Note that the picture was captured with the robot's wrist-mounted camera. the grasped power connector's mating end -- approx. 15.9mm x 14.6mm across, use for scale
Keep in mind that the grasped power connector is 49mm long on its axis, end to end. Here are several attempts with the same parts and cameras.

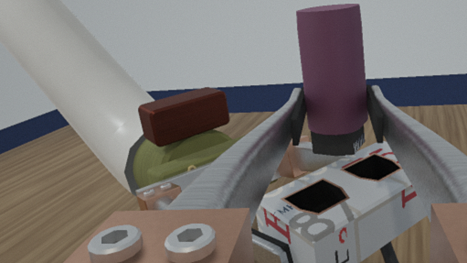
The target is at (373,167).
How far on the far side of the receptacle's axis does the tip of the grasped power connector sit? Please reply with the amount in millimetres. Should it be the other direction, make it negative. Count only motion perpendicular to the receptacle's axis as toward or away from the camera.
3.9
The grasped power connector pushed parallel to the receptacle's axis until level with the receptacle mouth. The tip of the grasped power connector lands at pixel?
(342,164)

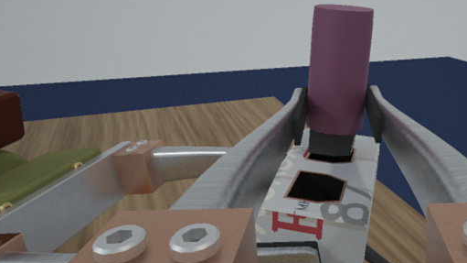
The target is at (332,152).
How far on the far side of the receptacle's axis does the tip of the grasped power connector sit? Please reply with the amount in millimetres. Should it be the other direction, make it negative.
-0.1
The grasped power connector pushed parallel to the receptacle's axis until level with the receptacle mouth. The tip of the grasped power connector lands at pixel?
(332,152)

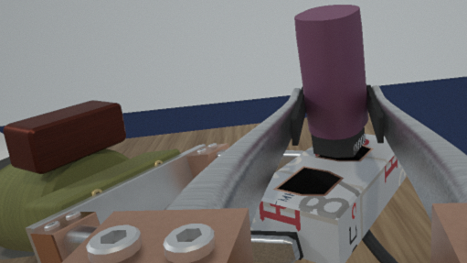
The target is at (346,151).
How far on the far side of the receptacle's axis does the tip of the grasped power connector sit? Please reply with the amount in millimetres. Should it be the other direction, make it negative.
0.9
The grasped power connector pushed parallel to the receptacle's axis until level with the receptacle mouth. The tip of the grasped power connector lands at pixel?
(341,150)

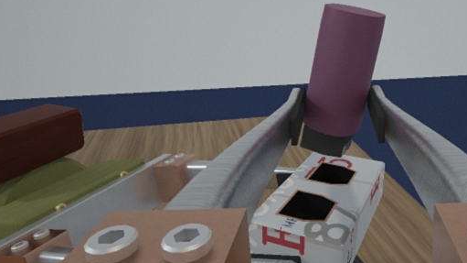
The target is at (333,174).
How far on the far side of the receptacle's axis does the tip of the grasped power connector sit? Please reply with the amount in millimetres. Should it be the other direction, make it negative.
-7.6
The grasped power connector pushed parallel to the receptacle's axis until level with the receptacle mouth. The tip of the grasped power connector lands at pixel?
(325,183)

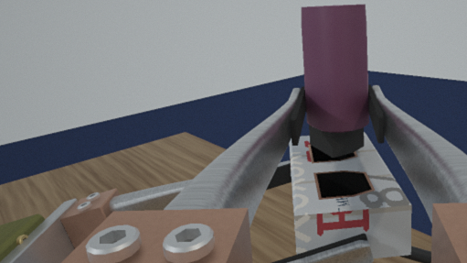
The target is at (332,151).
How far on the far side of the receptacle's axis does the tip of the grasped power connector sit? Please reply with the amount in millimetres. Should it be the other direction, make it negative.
-1.1
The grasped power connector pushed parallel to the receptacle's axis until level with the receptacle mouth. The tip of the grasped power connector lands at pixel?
(338,152)

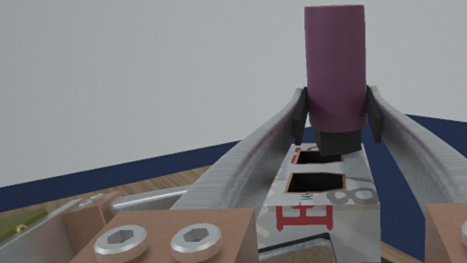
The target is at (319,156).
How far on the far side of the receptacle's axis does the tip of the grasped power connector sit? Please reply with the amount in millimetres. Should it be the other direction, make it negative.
5.2
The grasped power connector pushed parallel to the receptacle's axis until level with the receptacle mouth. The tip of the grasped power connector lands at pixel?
(338,152)

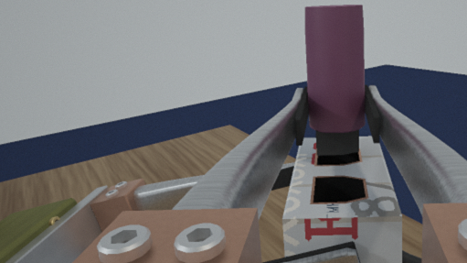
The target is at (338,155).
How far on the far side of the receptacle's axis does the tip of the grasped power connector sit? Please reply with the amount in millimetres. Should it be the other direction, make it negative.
0.0
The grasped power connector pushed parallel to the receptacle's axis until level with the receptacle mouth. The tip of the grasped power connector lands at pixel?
(338,155)

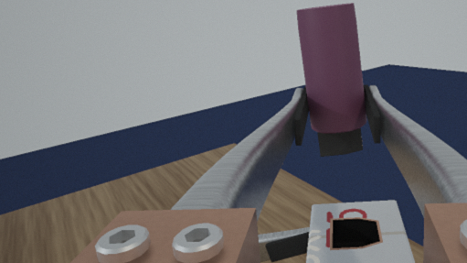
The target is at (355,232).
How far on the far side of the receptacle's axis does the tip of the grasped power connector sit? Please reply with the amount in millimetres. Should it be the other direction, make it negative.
18.5
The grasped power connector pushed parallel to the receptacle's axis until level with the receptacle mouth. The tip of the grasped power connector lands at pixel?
(345,203)
